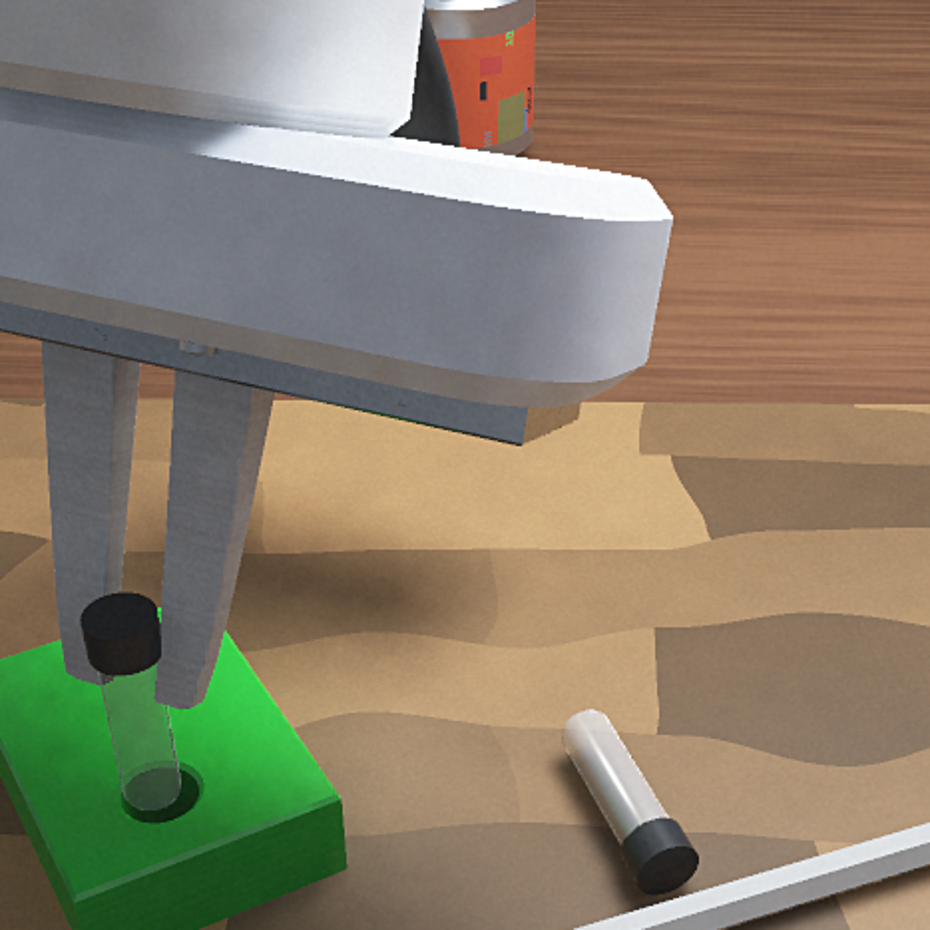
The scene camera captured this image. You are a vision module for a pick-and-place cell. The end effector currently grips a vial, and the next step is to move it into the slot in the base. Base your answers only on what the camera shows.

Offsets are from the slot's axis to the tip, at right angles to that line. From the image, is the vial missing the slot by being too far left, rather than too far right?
Yes

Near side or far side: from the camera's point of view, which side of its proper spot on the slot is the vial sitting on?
Near side

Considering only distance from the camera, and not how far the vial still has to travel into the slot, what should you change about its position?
Move it farther from the camera
